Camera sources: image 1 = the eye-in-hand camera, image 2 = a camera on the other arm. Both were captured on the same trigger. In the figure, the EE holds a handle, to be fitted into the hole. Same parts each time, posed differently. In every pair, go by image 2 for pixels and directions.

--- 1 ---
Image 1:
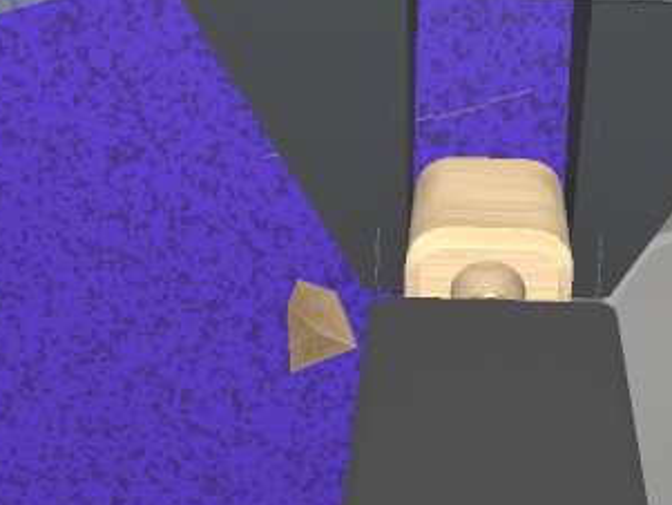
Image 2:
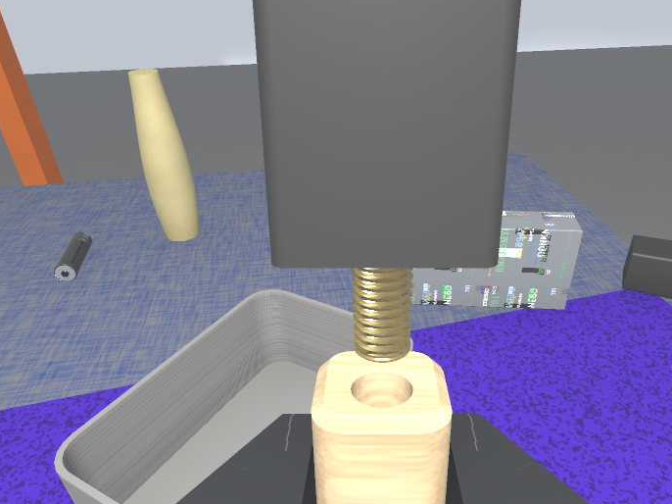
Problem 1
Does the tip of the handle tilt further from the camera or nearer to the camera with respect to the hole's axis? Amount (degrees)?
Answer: 0 degrees
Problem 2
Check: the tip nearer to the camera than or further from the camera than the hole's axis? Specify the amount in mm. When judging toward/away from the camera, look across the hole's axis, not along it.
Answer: 0.0 mm
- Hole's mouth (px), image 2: [381, 388]

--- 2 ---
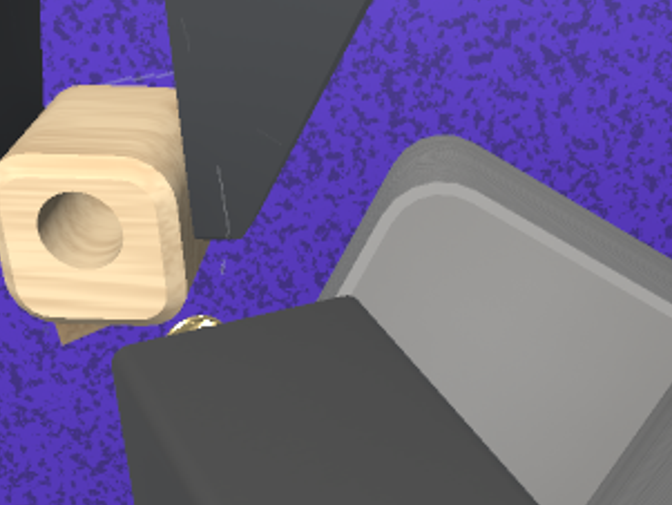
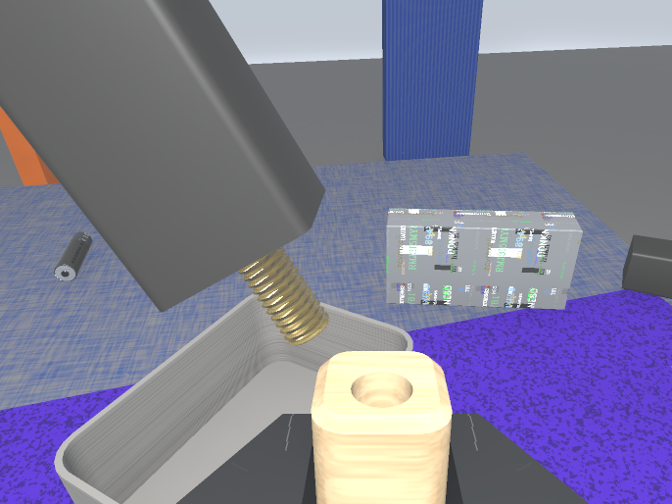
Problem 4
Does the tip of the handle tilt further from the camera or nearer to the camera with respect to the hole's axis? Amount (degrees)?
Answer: Nearer, 3 degrees
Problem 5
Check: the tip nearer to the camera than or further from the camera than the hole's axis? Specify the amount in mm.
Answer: Further, 15.6 mm
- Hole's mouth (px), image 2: [381, 388]

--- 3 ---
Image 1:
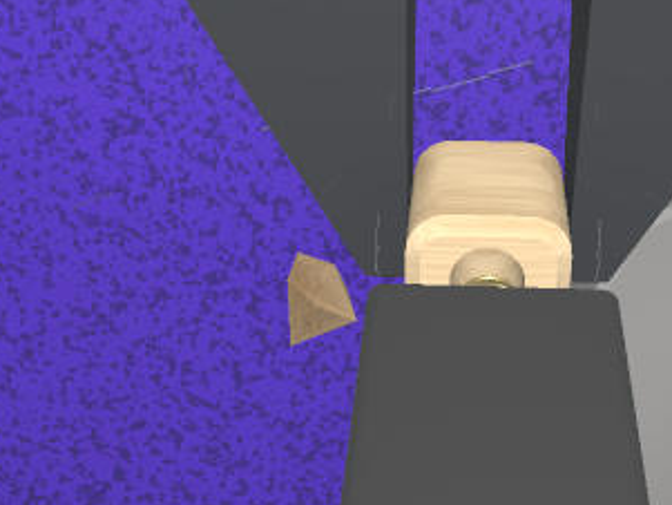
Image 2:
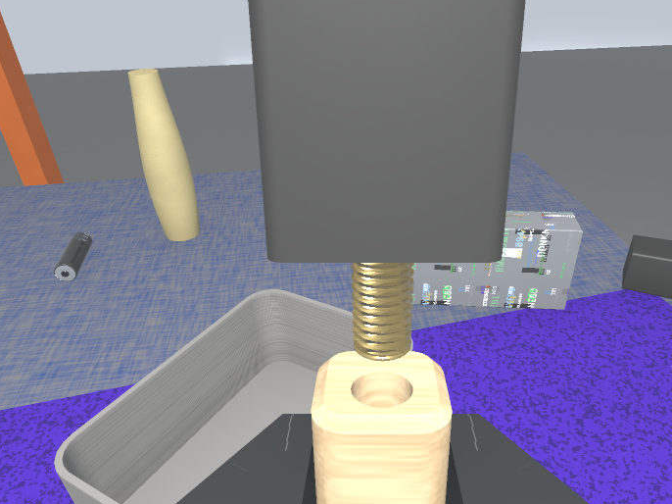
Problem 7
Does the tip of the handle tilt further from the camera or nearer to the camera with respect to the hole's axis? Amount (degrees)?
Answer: 0 degrees
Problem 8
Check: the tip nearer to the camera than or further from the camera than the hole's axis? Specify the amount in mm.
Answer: Nearer, 1.9 mm
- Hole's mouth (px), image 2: [381, 388]
